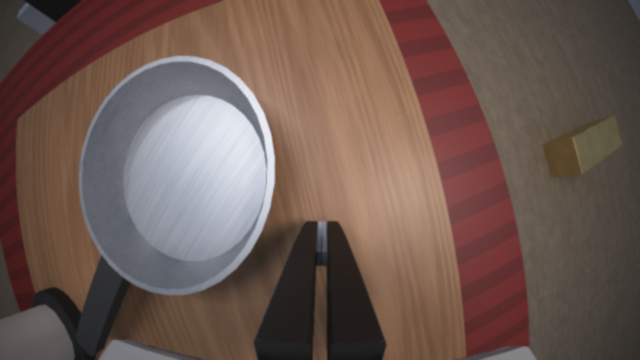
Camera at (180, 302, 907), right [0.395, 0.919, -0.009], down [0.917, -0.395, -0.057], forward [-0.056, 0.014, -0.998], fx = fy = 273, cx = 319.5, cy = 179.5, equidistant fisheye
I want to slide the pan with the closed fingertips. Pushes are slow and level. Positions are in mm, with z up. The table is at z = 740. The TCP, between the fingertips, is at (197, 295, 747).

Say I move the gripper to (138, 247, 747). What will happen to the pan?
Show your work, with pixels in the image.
The push goes from (322, 228) to (213, 168).
In the image, it goes mostly left.
The center of mass is at (171, 185). Projected to the push's height, it's at (176, 185).
The push's line passes above the center of mass.
Pushing left, above the center of mass, turns it counterclockwise.
Answer: It slides, and turns counterclockwise by about 15° (seen from above).

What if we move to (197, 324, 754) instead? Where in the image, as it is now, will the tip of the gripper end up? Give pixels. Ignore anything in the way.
(369, 209)
